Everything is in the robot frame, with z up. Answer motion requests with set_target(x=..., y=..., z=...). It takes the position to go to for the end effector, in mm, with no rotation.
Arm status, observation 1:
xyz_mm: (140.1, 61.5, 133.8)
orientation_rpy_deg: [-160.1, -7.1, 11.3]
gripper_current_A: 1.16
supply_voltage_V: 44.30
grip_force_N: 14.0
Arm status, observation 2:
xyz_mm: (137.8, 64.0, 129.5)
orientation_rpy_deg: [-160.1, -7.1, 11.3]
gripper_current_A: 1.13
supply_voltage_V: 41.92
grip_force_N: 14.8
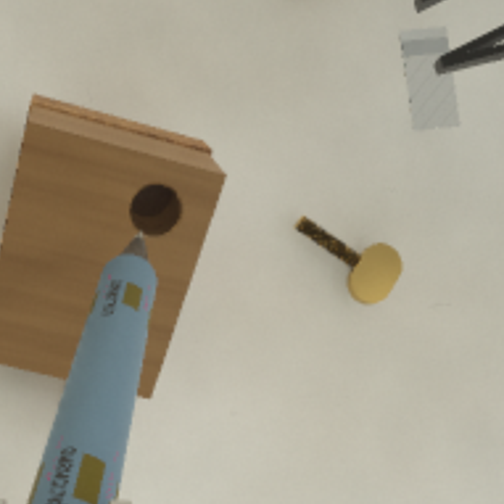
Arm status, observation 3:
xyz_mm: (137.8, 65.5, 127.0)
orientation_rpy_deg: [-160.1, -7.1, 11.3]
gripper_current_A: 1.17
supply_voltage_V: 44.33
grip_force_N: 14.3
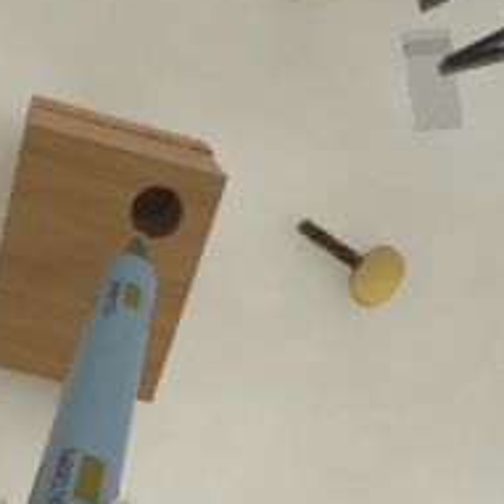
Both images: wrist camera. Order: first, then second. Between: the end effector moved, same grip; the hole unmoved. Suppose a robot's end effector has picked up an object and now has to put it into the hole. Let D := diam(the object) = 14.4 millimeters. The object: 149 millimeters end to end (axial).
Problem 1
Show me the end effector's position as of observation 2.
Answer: (137.8, 64.0, 129.5)

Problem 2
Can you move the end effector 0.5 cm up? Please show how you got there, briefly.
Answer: Now at (137.8, 65.5, 127.0)
Move by (0.0, 0.0, 5.0)
x: 137.8 + 0.0 = 137.8
y: 65.5 + 0.0 = 65.5
z: 127.0 + 5.0 = 132.0
So: set_target(x=137.8, y=65.5, z=132.0)

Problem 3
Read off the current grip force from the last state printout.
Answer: 14.3 N
